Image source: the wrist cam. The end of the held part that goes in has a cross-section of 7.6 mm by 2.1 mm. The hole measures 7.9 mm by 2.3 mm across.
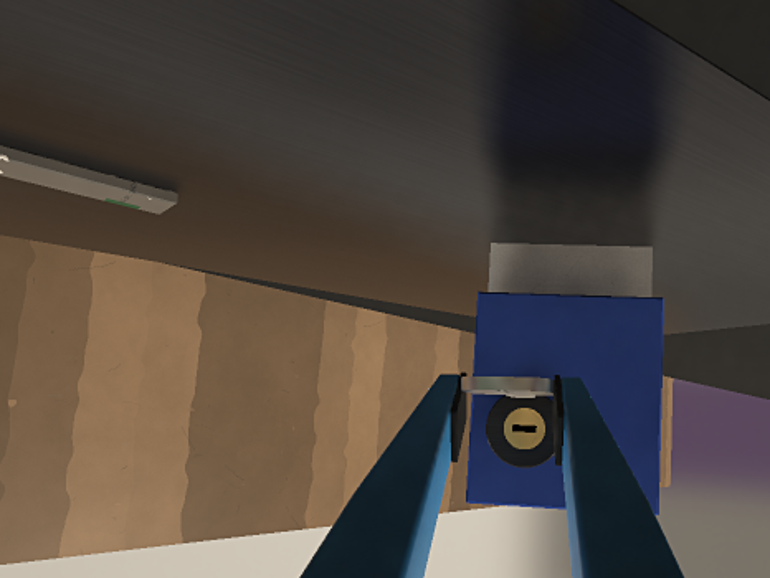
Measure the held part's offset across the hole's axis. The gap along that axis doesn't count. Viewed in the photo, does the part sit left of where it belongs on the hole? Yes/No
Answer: No

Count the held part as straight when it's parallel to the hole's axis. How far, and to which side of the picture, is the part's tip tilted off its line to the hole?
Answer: 3° to the right

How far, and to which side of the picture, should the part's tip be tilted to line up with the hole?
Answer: 3° to the left

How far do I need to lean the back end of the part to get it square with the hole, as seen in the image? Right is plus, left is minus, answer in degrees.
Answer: 3°

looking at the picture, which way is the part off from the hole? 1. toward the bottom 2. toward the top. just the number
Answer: 2

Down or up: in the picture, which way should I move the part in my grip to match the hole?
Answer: down
